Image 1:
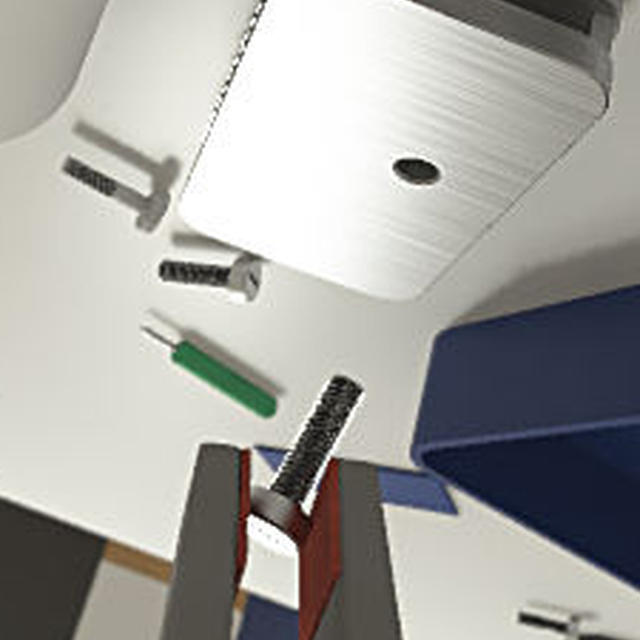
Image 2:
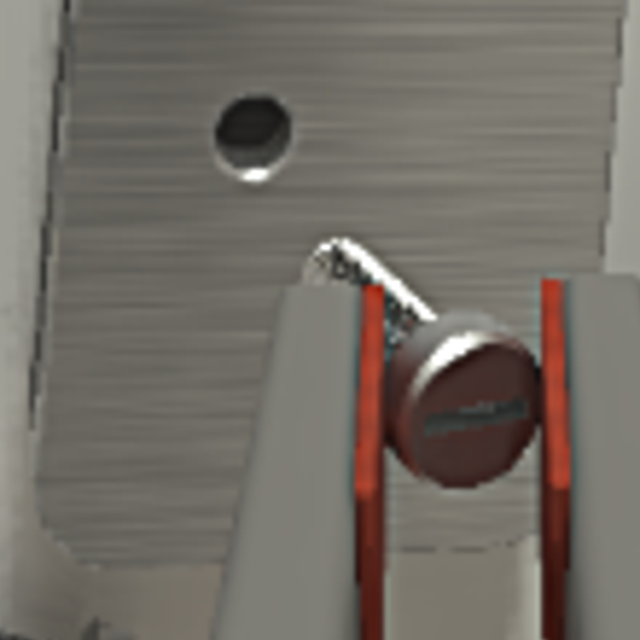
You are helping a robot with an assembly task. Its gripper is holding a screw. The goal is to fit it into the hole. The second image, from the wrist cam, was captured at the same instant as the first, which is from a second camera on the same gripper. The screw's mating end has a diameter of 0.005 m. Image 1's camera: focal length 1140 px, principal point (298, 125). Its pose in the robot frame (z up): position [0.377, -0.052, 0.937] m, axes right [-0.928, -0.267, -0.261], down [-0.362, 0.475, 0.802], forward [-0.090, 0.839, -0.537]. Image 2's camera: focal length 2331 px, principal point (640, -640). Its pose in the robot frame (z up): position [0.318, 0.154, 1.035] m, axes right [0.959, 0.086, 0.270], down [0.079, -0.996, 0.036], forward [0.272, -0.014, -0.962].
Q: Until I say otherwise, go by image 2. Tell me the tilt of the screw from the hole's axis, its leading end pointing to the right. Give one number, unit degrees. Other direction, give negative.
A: -13
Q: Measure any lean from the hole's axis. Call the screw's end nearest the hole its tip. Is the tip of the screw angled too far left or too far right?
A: Too far left
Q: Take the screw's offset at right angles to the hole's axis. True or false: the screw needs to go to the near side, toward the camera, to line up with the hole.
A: False
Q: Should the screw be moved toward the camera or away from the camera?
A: away from the camera
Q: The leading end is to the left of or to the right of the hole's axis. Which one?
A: right
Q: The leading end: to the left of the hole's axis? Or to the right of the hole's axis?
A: right
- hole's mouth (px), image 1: (416, 171)
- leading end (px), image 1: (348, 384)
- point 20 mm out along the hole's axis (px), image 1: (386, 292)
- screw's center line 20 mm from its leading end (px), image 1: (274, 518)
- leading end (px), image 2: (334, 275)
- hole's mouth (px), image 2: (254, 135)
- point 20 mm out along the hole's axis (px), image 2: (285, 234)
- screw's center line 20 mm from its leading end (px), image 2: (461, 401)
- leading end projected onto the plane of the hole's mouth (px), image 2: (274, 103)
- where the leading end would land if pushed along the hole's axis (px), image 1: (401, 176)
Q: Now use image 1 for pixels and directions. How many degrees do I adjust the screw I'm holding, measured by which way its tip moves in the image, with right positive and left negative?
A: -14°
